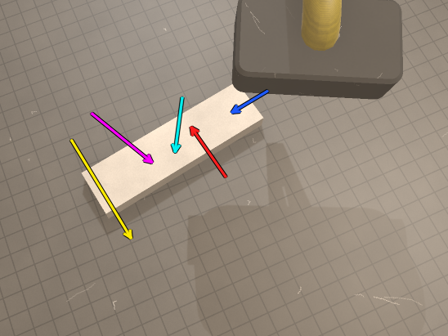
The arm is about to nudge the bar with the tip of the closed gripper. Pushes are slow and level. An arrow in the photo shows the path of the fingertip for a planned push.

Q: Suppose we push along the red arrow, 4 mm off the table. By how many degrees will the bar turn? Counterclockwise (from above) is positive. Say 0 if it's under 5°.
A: 27
